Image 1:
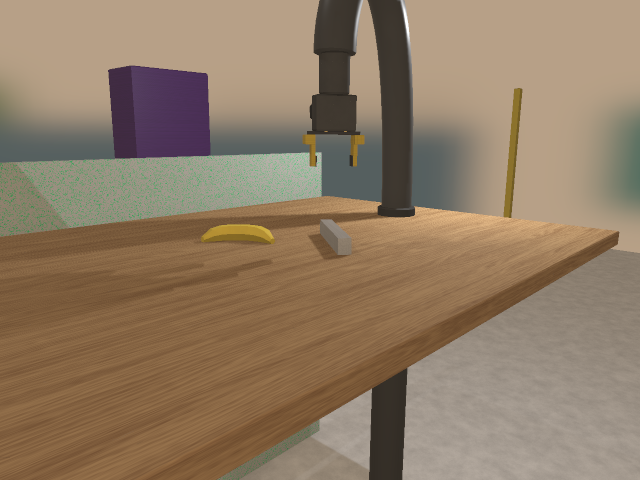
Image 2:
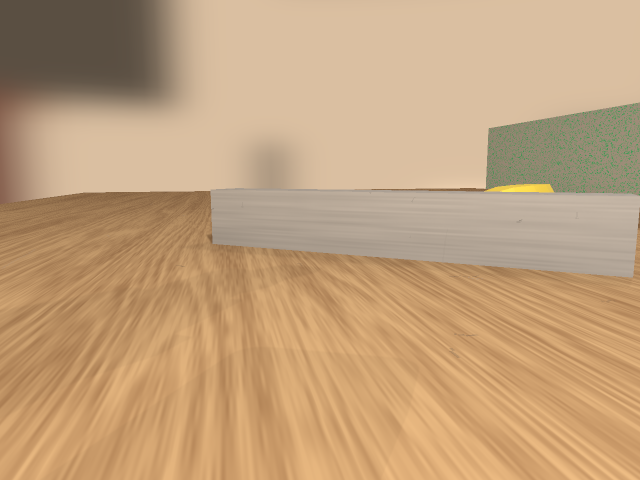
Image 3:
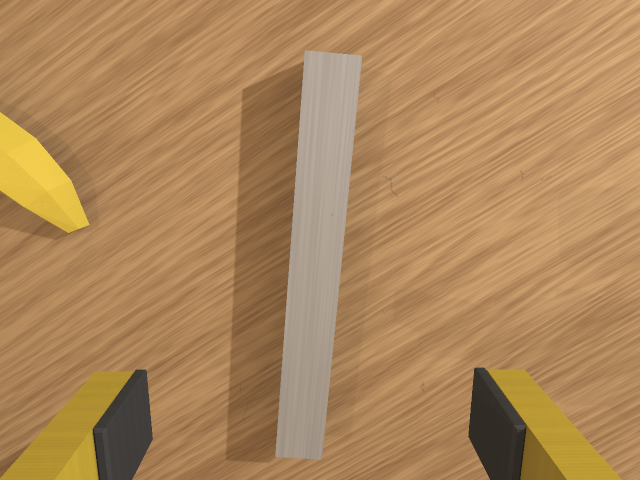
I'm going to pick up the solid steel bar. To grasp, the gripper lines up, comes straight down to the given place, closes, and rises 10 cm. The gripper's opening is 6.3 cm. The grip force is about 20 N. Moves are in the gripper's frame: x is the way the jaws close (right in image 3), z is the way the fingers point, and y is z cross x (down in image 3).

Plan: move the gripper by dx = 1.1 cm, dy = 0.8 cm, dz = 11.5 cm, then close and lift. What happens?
It's held firmly, and lifts cleanly.

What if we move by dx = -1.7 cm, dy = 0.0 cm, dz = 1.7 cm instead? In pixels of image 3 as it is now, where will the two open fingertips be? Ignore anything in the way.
[101, 363] and [374, 361]

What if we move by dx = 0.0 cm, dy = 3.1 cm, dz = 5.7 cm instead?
[215, 388] and [406, 387]

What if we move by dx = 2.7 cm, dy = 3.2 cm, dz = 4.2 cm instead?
[297, 417] and [505, 415]

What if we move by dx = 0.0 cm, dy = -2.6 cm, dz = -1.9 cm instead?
[91, 322] and [527, 320]

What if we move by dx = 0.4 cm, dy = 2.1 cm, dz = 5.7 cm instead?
[227, 361] and [420, 360]

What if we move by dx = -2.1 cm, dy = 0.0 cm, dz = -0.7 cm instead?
[21, 428] and [371, 425]
